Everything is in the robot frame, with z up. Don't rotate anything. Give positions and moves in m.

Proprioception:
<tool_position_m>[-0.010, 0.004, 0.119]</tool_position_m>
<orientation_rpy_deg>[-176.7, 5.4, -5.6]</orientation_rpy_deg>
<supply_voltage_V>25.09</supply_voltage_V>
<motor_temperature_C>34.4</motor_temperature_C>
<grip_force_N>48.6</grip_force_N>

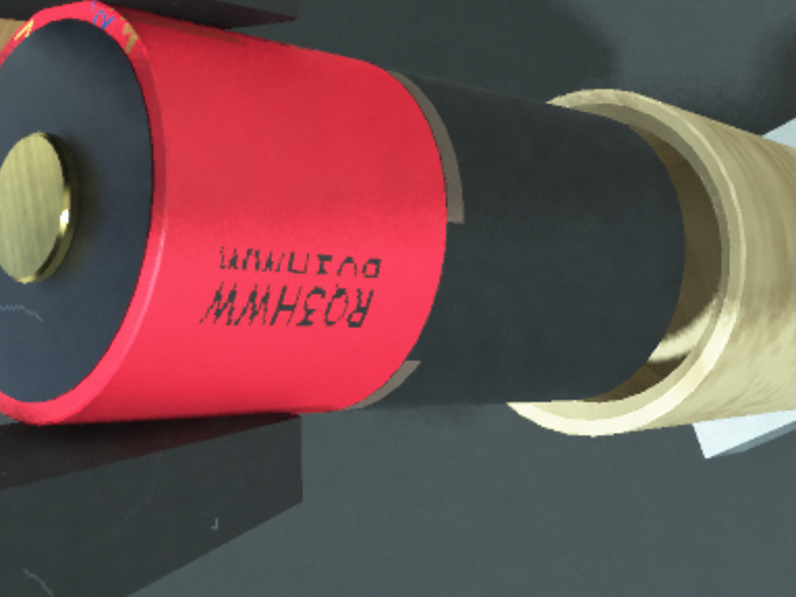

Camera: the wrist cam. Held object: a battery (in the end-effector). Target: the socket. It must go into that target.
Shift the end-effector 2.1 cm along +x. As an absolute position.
[0.011, 0.004, 0.119]

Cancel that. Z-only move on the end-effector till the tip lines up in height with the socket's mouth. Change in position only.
[0.000, 0.000, -0.006]
